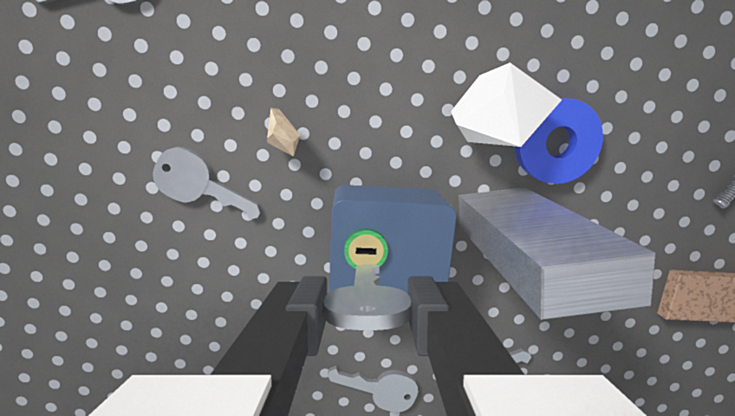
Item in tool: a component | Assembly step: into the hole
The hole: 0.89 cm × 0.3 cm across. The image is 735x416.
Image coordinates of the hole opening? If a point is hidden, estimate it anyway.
(366, 251)
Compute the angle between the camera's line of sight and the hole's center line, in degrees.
21 degrees
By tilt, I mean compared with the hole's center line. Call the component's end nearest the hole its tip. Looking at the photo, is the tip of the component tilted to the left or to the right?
To the right.
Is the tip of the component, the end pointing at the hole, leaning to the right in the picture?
Yes
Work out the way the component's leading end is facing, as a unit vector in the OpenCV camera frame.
[0.01, -0.12, 0.99]
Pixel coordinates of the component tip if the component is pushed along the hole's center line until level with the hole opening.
(366, 251)
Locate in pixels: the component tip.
(368, 267)
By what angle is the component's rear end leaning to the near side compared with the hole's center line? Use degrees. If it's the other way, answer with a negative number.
8
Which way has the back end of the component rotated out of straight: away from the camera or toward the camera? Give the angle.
Toward the camera, 8°
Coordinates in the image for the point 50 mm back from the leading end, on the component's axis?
(367, 320)
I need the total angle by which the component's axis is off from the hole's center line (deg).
9 degrees
